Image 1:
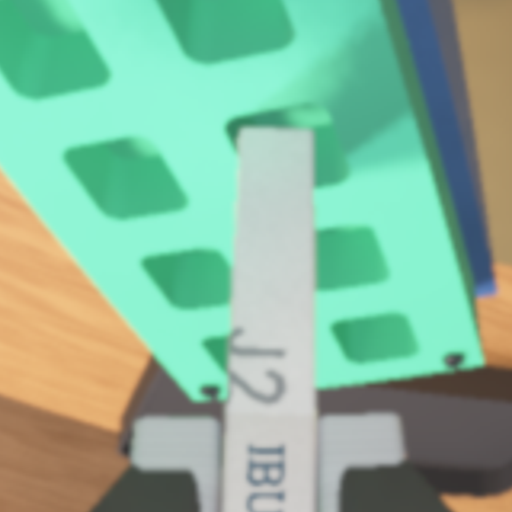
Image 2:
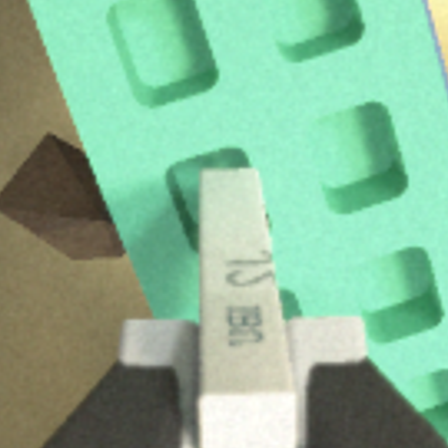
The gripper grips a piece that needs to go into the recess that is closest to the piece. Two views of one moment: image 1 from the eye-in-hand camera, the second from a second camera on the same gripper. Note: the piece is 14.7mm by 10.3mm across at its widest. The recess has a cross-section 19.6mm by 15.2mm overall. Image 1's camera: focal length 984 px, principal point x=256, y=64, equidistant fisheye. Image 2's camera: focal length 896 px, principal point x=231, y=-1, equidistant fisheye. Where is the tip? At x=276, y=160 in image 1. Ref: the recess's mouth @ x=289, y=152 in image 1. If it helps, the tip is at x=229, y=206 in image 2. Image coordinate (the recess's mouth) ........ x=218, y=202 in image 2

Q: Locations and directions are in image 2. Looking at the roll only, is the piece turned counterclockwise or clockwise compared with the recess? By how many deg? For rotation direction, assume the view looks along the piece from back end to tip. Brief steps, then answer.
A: Across its tip, its midline runs from x=199, y=207 to x=258, y=205
Matched to the recess, that would run from x=201, y=215 to x=257, y=198
So it's rolled about 17° clockwise
Answer: clockwise, 17 deg
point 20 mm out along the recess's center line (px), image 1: x=288, y=268
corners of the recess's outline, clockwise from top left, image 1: x=217, y=119, x=322, y=99, x=355, y=182, x=259, y=198
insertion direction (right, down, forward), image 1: [0.03, -0.72, 0.69]
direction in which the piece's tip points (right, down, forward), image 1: [0.03, -0.72, 0.69]
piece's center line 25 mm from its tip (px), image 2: x=234, y=274
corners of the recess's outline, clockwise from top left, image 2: x=159, y=166, x=243, y=141, x=275, y=236, x=195, y=260
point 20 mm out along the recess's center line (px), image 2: x=221, y=254
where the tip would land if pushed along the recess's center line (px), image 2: x=229, y=203
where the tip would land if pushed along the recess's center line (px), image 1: x=276, y=151
